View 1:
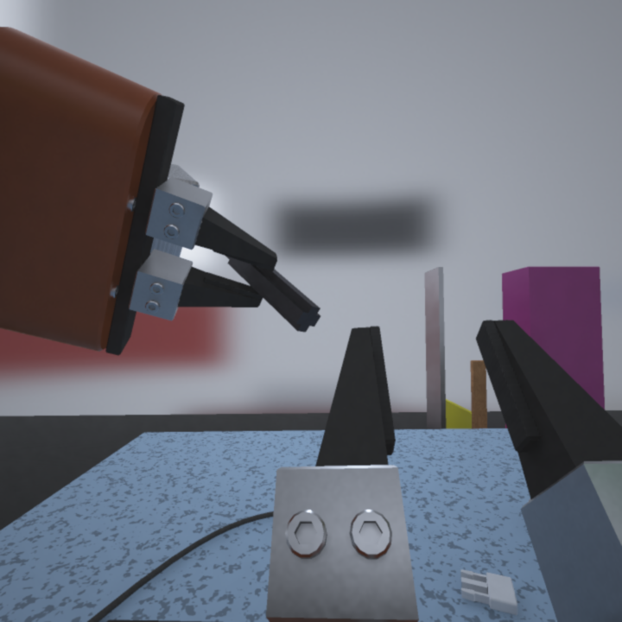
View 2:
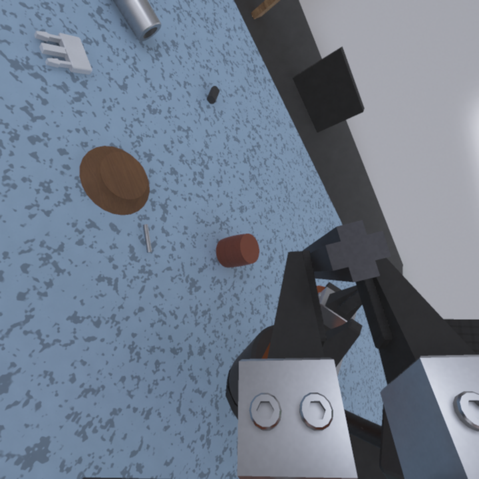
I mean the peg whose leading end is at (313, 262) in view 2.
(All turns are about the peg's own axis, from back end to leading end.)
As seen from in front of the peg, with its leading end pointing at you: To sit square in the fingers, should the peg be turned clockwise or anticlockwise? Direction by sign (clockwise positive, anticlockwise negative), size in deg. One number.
-11

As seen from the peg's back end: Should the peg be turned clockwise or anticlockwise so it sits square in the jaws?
Clockwise

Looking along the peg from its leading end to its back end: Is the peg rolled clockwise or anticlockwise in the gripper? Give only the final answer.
Clockwise

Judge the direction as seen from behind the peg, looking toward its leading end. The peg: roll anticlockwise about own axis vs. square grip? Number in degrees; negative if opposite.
11

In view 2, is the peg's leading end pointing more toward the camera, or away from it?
Away
